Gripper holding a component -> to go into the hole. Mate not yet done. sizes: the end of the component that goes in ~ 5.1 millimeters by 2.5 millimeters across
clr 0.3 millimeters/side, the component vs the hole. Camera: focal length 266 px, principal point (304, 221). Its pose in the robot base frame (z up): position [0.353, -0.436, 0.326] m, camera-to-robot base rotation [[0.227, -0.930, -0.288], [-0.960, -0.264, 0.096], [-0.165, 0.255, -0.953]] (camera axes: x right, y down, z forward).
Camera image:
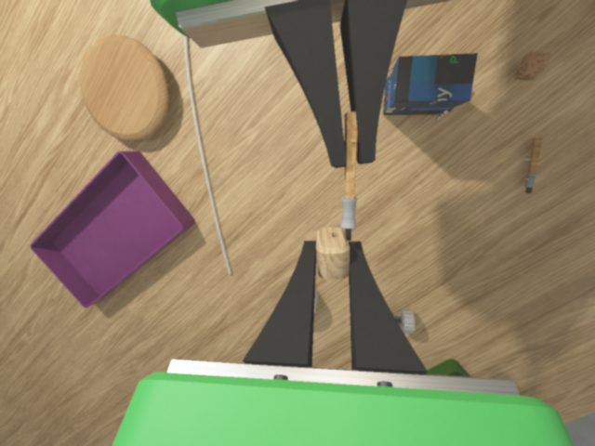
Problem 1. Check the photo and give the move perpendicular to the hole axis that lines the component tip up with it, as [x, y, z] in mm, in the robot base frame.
[-1.2, 6.5, -6.0]
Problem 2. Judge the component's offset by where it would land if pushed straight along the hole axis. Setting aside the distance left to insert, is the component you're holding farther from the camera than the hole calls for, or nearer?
Nearer
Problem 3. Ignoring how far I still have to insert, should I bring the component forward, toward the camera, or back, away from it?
I should bring it back.
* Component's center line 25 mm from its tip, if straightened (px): (347, 189)
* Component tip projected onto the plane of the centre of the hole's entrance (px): (348, 240)
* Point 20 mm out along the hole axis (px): (333, 197)
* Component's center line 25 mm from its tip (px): (349, 187)
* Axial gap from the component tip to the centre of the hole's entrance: 0.4 mm
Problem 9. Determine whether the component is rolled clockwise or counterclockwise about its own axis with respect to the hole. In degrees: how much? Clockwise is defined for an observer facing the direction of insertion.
Can't tell exactly from this view: somewhere between 22° clockwise and 22° counterclockwise. I'd look again from closer, or from another side.
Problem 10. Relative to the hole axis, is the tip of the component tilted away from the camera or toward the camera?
Toward
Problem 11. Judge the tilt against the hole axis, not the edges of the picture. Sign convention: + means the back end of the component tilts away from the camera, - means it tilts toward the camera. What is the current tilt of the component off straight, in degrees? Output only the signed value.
+8
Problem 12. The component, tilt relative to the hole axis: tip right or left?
Left
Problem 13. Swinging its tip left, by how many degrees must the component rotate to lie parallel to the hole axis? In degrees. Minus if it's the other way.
-3
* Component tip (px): (348, 239)
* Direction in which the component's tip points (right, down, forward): [0.01, 0.97, 0.24]
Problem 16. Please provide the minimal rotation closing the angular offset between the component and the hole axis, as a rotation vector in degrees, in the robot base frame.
[2, -8, 2]
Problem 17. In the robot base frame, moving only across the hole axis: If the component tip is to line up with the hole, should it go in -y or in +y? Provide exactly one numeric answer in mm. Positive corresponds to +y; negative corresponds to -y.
+6.5
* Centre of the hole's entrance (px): (335, 234)
